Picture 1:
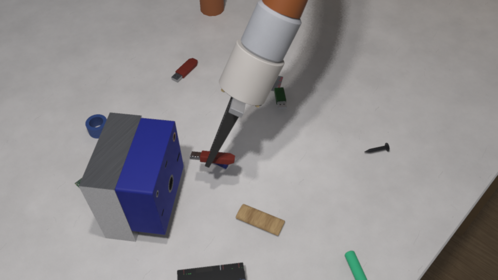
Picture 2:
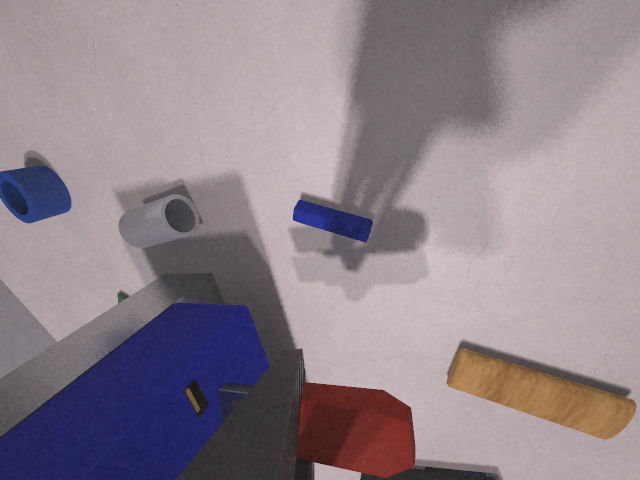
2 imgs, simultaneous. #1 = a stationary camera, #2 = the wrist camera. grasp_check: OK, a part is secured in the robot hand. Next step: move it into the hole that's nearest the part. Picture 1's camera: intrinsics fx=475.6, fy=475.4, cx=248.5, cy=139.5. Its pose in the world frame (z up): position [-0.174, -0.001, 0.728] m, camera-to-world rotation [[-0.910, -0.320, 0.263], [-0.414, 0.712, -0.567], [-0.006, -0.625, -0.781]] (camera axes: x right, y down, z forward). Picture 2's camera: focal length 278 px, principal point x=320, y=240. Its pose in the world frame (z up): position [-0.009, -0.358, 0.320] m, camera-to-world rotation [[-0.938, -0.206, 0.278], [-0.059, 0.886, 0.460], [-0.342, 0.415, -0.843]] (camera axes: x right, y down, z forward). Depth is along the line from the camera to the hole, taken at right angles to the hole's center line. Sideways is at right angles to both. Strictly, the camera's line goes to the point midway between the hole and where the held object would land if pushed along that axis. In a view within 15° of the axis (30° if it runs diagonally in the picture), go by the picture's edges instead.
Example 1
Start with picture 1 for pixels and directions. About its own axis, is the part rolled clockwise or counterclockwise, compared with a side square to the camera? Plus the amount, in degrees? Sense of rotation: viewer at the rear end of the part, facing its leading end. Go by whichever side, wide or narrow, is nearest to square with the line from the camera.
Hard to tell from this view: somewhere between 25° counterclockwise and 71° counterclockwise. I'd look again from closer, or from another side.

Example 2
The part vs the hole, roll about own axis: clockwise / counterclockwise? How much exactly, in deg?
clockwise, 24°

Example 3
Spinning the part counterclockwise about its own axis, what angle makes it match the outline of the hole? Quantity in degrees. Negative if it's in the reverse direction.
24

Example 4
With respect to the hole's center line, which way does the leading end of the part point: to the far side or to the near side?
near side
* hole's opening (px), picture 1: x=178, y=157
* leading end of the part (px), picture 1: x=190, y=155
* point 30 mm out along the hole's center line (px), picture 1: x=203, y=159
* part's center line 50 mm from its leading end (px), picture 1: x=233, y=159
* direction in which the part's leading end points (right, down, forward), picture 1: [-1.00, -0.09, 0.04]
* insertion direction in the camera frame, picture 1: [-0.99, -0.10, 0.09]
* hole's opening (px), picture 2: x=197, y=398
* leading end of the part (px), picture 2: x=225, y=406
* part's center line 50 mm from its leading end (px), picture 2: x=404, y=434
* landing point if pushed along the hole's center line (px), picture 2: x=188, y=398
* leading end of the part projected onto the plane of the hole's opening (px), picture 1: x=178, y=153
